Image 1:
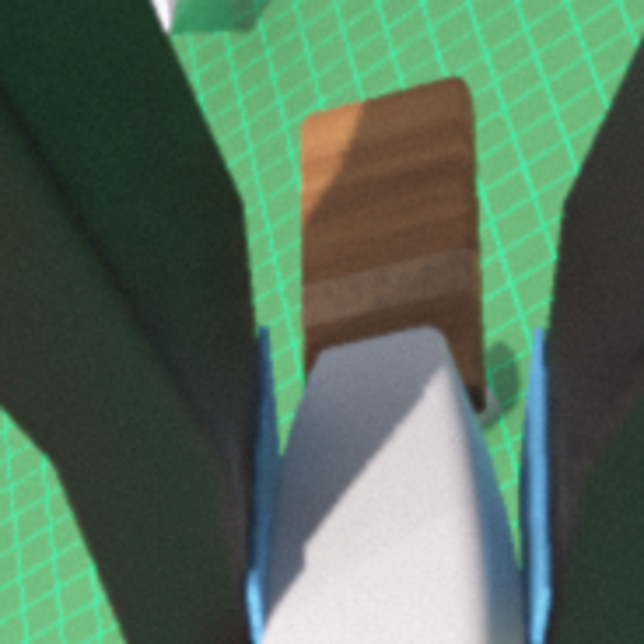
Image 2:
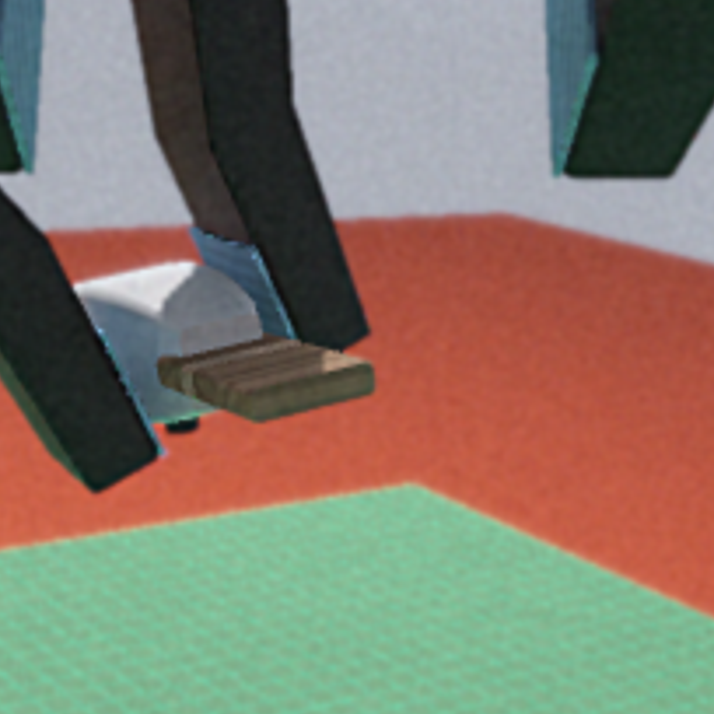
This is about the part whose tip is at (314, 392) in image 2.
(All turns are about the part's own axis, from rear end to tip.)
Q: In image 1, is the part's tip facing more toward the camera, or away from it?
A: Away
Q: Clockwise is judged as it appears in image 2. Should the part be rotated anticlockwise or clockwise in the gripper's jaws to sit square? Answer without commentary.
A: Anticlockwise
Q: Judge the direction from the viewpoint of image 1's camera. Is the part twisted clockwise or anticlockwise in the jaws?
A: Anticlockwise
